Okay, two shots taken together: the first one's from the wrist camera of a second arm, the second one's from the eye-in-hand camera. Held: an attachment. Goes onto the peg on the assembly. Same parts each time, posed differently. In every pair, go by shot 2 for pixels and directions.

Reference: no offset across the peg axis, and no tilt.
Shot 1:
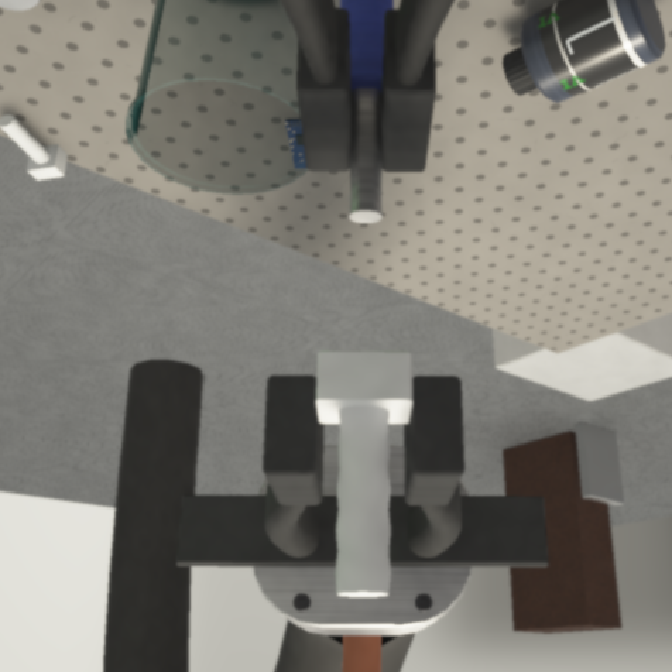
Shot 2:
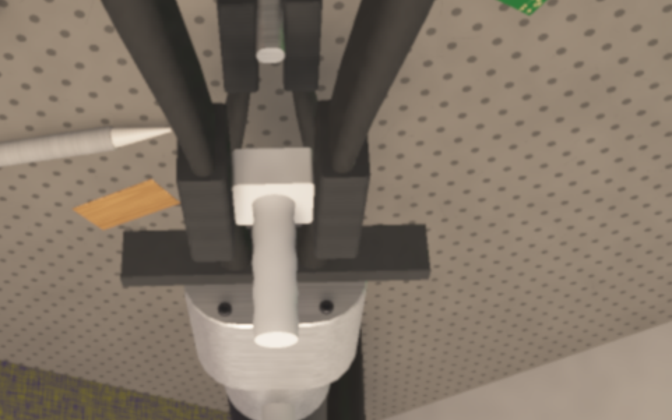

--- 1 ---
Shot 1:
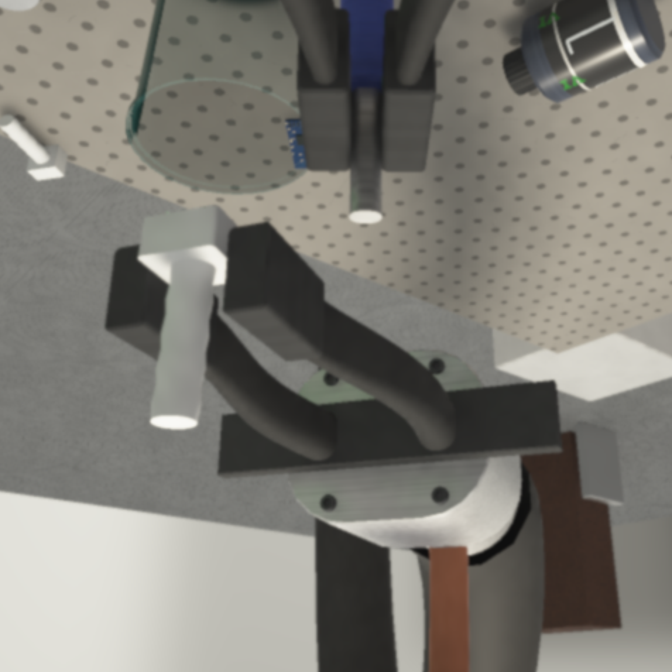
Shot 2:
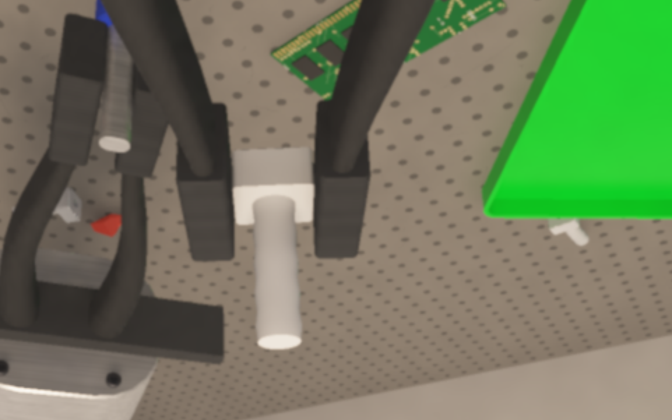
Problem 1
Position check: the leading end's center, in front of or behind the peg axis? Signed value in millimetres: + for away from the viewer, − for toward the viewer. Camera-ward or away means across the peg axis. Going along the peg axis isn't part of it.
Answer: 4.1
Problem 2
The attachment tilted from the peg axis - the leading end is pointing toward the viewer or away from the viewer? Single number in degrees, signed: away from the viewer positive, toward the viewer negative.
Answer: -2
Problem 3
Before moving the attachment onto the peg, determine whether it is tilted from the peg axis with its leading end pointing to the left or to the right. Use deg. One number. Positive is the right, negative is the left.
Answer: -1
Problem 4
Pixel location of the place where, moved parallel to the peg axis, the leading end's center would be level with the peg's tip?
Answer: (272, 164)
